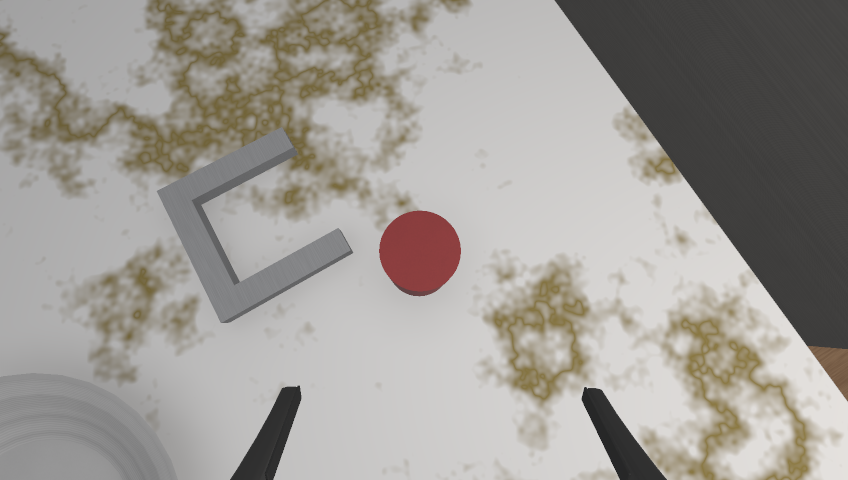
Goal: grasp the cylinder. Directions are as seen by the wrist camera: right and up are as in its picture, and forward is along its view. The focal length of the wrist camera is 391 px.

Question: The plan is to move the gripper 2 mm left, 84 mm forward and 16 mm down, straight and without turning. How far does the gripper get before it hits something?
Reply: All the way
